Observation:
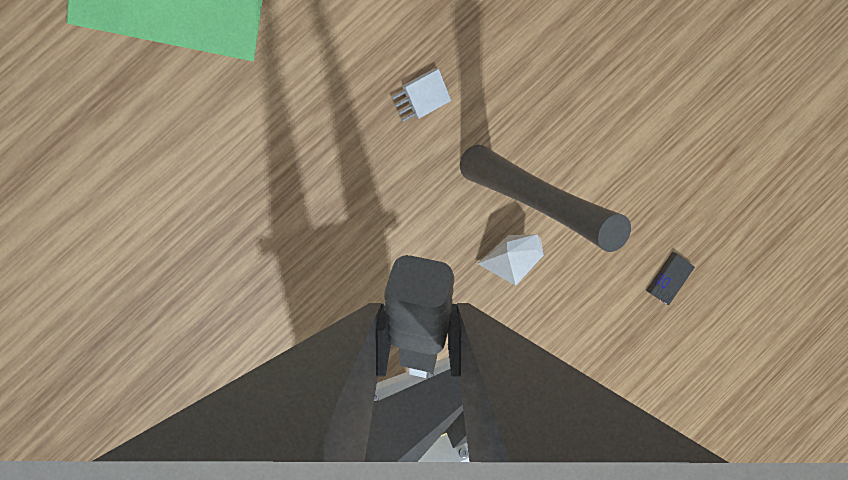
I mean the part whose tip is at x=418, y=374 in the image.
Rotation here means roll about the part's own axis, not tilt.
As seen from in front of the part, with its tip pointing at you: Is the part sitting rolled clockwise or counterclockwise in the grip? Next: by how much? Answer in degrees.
counterclockwise, 13°

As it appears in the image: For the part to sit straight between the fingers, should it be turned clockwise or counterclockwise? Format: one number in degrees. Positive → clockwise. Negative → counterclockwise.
-13
